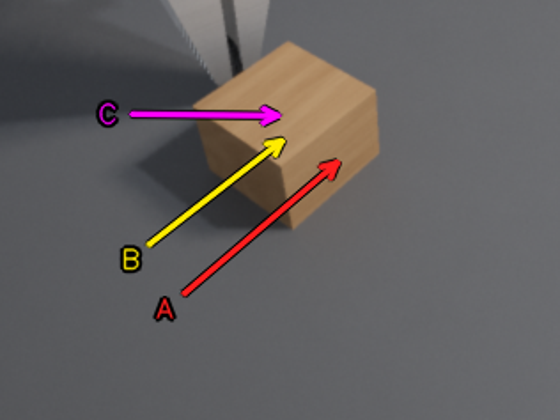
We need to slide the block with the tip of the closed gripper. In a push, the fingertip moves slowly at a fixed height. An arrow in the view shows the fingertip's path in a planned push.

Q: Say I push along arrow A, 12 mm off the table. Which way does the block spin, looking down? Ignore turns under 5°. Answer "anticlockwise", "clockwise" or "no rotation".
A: anticlockwise
